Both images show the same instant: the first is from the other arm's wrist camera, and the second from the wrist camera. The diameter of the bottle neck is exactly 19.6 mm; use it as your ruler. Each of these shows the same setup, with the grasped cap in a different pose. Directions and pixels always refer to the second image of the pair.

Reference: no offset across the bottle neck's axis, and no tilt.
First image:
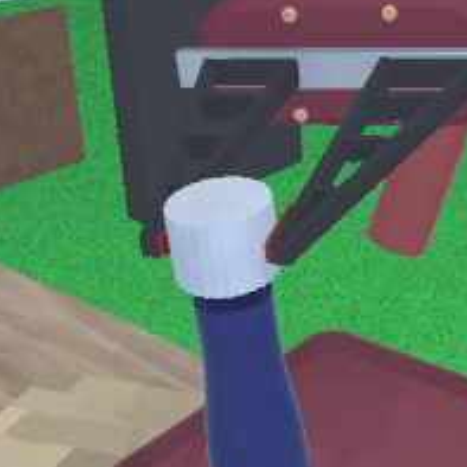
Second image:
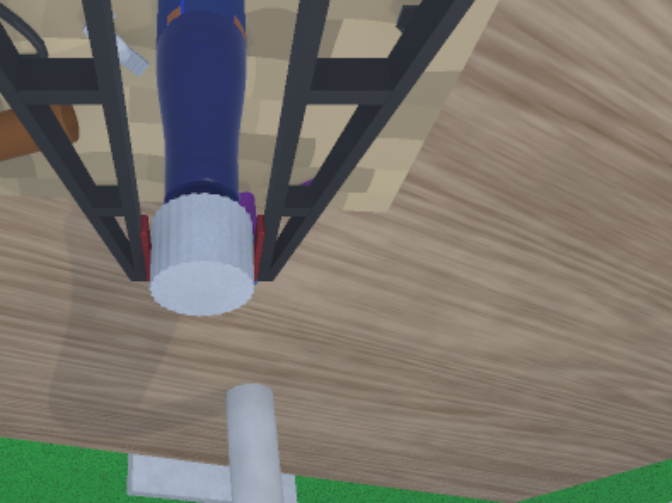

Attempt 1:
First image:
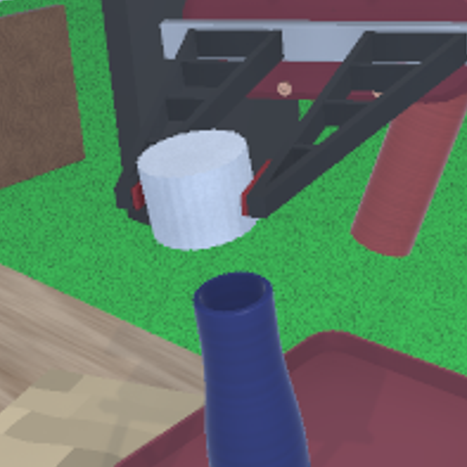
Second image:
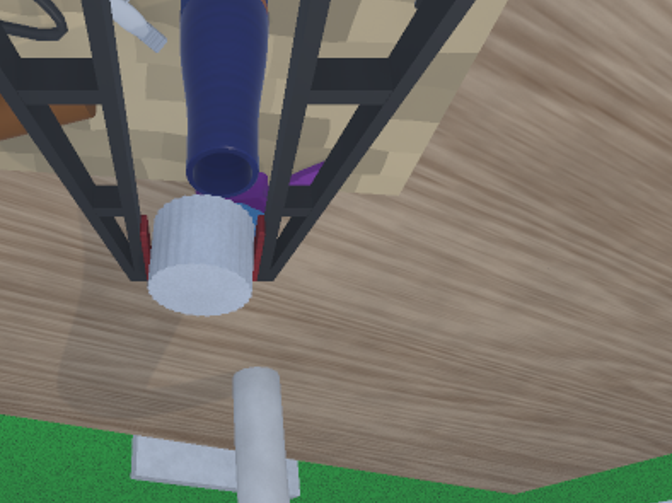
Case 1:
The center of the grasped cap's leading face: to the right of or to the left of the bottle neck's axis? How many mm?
left, 4.5 mm
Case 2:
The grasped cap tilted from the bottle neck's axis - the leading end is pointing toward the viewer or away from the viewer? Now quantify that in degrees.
toward, 0.4°
